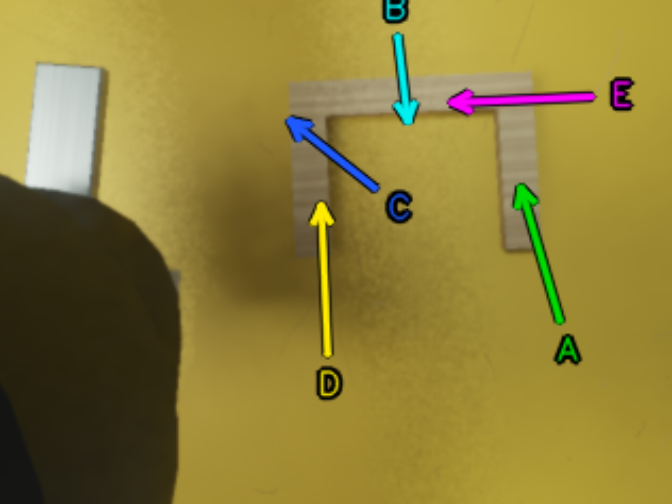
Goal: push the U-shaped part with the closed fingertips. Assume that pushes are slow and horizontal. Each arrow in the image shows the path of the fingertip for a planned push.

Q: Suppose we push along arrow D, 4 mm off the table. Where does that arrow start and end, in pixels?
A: From [327, 354] to [321, 205]

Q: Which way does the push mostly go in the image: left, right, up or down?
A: up

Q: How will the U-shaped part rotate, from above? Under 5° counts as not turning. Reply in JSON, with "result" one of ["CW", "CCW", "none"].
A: {"result": "CW"}
